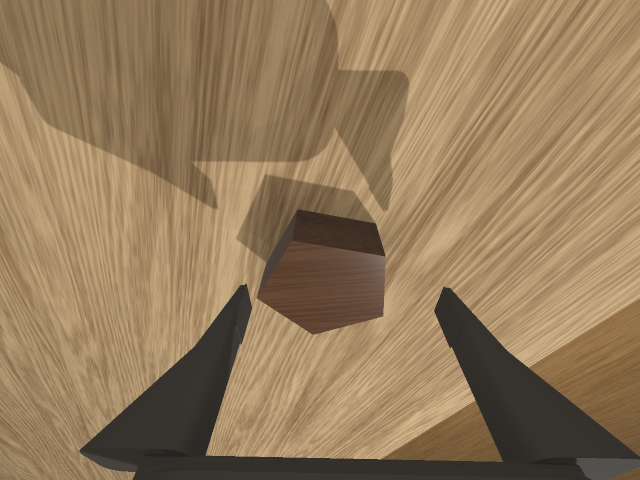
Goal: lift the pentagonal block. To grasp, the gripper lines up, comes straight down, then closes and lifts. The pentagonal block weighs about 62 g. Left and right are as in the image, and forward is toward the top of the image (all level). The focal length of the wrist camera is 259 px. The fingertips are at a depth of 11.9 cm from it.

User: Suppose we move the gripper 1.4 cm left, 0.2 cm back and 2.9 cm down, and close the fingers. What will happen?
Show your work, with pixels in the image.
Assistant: Open fingertips: [238, 258] and [394, 260]
Their height above the table: 1.5 cm
Way in: clear.
The fingers overlap it by 1.5 cm from their tips.
Width at the pads: 6.3 cm
Once gripped, the pads press on it about 20° from head-on.
Weight: about 62 g
Center of mass: [325, 274], 1.1 cm horizontally from the middle of where it's gripped
The pads can hold that.
Answer: It's held firmly, and lifts cleanly.
